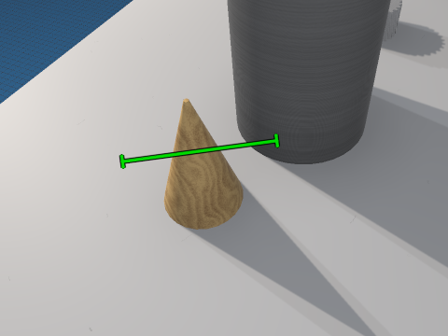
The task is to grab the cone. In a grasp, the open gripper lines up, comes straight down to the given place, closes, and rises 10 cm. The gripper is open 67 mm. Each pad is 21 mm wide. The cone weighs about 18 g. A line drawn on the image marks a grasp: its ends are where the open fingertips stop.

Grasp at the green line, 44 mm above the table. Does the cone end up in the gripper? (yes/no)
yes
